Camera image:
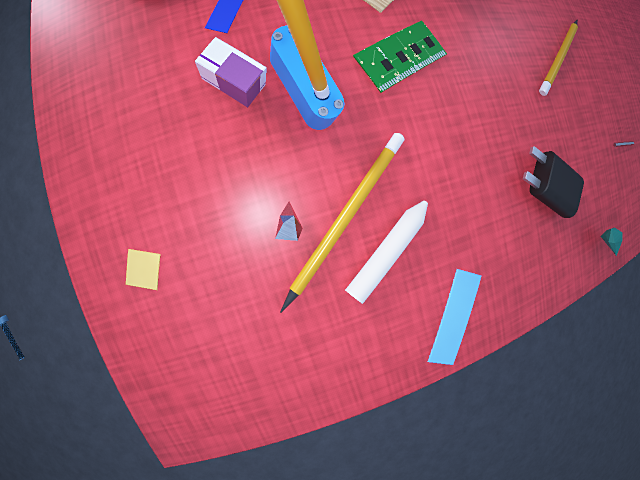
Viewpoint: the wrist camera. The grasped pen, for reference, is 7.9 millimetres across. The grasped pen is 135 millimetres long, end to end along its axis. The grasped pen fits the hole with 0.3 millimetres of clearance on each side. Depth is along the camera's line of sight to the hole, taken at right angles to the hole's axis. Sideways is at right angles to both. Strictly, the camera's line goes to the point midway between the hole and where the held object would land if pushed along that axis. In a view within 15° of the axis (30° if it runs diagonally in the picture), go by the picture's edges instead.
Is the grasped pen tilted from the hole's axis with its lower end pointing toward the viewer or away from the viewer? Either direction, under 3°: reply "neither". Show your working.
Lower end at [322, 92]
50 mm back along its center line: [309, 53]
If it were straight, that would be at [344, 53]
The difference has a component of 12.9 px toward the viewer
At about 2.05 px/mm, that's 12.9 / 2.05 = 6.3 mm
Its top leans asin(6.3 / 50) = 7° that way, so its lower end points away from the viewer
Answer: Away
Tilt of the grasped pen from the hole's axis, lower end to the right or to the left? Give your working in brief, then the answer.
Lower end at [322, 92]
50 mm back along its center line: [309, 53]
If it were straight, that would be at [344, 53]
The difference has a component of 30.6 px to the left
At about 2.4 px/mm, that's 30.6 / 2.4 = 12.8 mm
Its top leans asin(12.8 / 50) = 15° that way, so its lower end points to the right
Answer: Right
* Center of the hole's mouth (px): [322, 93]
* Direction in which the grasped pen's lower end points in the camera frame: [0.12, -0.08, 0.99]
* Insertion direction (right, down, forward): [-0.17, -0.07, 0.98]
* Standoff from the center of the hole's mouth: 1.0 mm
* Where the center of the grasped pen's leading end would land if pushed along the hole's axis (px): [322, 93]
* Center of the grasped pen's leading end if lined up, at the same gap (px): [322, 92]
